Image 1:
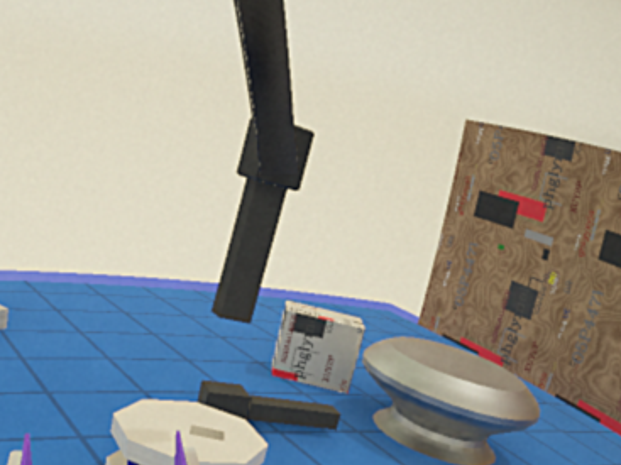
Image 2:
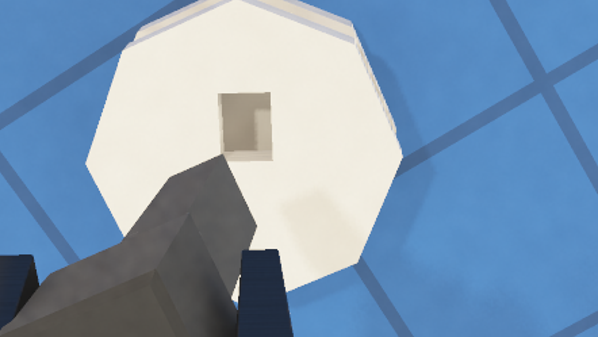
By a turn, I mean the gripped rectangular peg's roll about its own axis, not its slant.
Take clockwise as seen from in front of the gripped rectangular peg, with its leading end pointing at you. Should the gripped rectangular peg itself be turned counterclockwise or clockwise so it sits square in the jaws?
counterclockwise
